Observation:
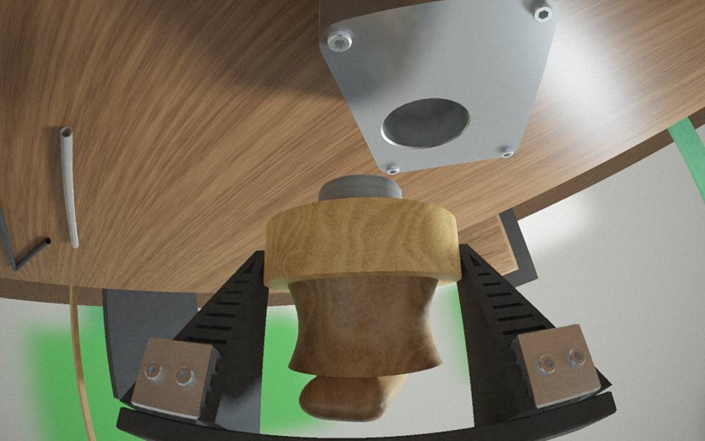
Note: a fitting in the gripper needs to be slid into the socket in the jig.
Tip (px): (359, 191)
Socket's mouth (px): (426, 126)
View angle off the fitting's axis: 67.4°
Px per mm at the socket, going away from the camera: 1.6
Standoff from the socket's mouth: 21 mm
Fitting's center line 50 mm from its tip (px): (364, 352)
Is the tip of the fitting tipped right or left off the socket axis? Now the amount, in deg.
Right, 2.0°
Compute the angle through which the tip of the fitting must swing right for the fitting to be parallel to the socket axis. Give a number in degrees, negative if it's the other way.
-2.0
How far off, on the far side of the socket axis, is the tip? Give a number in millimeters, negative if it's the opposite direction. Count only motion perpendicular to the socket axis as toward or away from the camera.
0
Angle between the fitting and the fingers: 28.5°
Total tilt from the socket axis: 2.0°
